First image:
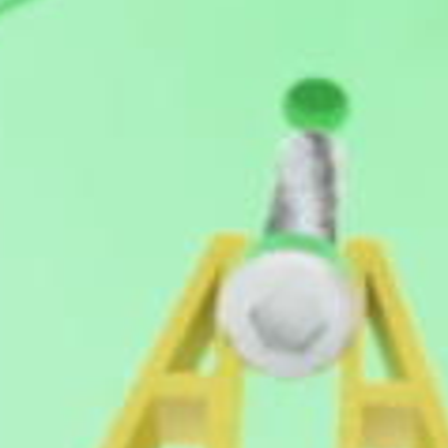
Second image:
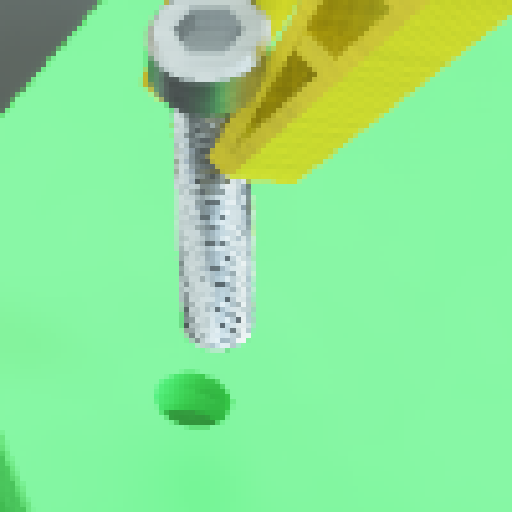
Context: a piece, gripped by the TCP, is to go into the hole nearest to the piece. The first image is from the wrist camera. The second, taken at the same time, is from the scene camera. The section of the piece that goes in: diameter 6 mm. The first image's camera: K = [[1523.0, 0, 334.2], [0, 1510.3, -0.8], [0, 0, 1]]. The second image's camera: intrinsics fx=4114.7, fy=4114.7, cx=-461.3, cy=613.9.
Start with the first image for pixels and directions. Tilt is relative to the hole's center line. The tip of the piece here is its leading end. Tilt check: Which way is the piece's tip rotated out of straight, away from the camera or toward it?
The tip is rotated 11.5° away from the camera.

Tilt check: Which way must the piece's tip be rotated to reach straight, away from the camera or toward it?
The tip must be rotated 11.5° toward the camera.

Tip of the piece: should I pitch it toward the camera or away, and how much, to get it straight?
Toward, 11.5°

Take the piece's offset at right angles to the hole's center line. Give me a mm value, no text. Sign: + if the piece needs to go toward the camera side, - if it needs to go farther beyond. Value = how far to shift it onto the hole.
1.0
